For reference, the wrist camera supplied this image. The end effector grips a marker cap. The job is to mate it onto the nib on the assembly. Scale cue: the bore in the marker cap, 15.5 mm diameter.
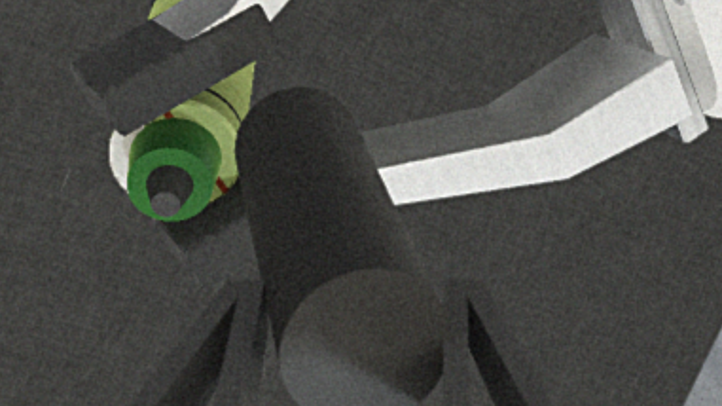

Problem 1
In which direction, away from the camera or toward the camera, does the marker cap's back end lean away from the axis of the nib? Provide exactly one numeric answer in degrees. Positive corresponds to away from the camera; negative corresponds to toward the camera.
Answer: -10
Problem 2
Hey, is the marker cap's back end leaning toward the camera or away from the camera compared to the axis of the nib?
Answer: toward
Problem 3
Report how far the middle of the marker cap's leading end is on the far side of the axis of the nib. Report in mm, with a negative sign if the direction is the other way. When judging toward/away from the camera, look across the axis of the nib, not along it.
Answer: -16
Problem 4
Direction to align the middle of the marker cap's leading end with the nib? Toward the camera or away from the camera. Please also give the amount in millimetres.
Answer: away, 16 mm
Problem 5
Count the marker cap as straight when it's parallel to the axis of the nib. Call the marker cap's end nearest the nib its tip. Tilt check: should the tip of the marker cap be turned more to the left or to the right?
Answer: right
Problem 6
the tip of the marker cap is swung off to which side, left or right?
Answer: left
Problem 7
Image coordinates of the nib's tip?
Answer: (165, 204)
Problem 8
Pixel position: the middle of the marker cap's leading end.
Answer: (297, 145)
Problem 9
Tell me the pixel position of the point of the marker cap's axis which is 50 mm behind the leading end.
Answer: (357, 322)
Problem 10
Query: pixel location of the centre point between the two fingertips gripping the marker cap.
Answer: (355, 303)
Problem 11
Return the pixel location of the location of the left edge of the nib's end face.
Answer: (150, 203)
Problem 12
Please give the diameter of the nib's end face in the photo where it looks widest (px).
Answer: 30 px
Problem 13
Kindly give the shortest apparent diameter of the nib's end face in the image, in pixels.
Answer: 24 px
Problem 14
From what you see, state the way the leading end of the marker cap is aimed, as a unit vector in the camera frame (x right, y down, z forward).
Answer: [-0.23, -0.24, 0.94]
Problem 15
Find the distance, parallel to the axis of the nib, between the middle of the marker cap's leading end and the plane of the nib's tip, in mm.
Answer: 6 mm
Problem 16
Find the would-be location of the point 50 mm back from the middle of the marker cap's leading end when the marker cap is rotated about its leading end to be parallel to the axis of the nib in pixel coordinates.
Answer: (283, 393)
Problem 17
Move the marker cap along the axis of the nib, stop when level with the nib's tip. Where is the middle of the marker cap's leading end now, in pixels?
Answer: (298, 124)
